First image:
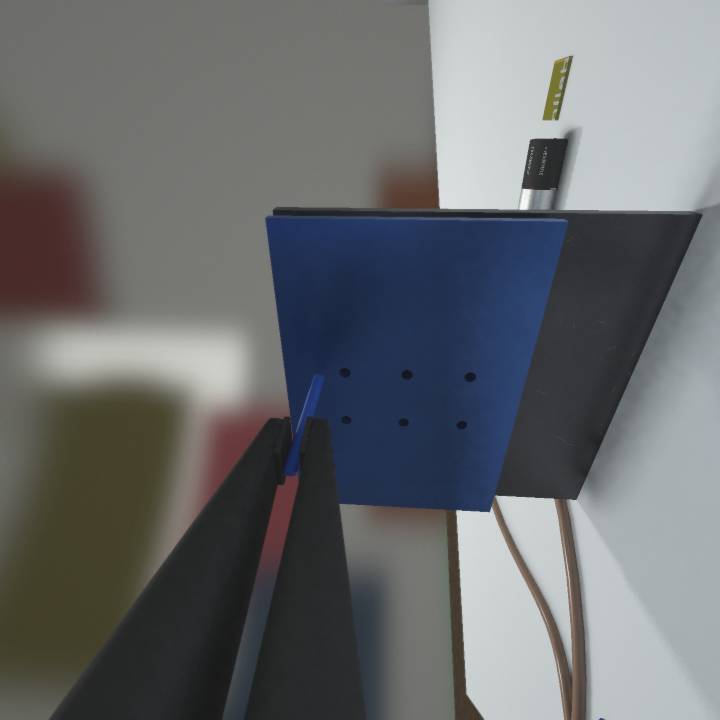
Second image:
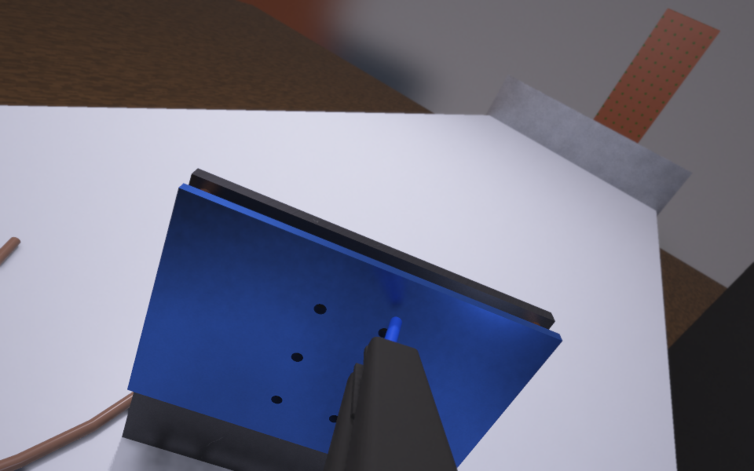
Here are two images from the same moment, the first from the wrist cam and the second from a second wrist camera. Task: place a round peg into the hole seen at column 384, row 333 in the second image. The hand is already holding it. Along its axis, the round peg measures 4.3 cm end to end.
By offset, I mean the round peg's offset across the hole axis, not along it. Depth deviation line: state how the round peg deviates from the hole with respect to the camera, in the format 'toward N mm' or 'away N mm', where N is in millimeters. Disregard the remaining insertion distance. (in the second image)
toward 9.0 mm
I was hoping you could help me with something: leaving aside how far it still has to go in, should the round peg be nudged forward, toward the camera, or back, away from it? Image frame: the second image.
back
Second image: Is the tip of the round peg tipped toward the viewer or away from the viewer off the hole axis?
away
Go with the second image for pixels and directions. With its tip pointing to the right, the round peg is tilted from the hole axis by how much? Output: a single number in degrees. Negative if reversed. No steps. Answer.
8
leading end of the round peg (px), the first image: (319, 377)
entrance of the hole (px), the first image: (344, 372)
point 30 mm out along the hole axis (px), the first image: (336, 421)
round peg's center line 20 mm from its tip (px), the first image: (306, 416)
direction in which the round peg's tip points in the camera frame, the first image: [0.14, -0.67, 0.73]
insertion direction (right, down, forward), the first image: [0.07, -0.53, 0.85]
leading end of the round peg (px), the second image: (396, 321)
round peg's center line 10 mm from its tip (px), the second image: (391, 336)
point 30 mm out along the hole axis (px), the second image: (381, 396)
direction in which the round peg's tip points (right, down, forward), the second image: [0.17, -0.33, 0.93]
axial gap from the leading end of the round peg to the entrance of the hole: 4.6 mm
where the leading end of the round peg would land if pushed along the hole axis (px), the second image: (396, 313)
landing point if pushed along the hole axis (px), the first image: (320, 371)
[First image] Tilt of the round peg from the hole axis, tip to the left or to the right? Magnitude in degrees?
2° right
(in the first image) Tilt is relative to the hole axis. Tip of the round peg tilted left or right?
Right
